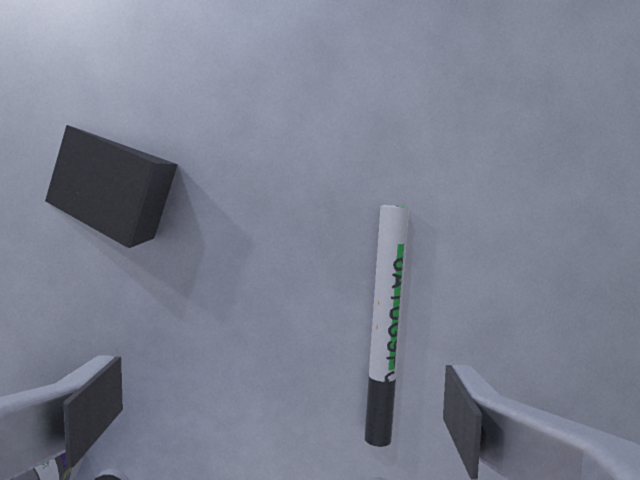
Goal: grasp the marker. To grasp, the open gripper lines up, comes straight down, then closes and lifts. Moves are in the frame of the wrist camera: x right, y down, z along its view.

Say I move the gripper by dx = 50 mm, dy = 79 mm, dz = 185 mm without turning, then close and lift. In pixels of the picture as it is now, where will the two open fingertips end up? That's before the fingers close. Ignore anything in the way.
[323, 429] and [453, 433]

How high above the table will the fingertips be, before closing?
7 mm

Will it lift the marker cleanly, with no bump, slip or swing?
Yes

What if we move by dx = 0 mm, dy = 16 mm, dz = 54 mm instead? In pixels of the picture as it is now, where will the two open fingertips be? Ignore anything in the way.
[181, 385] and [406, 391]

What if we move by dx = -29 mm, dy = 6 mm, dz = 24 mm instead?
[52, 380] and [321, 387]

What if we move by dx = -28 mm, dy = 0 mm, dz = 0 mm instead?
[7, 383] and [327, 391]

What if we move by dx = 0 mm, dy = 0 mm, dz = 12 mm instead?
[140, 370] and [432, 378]
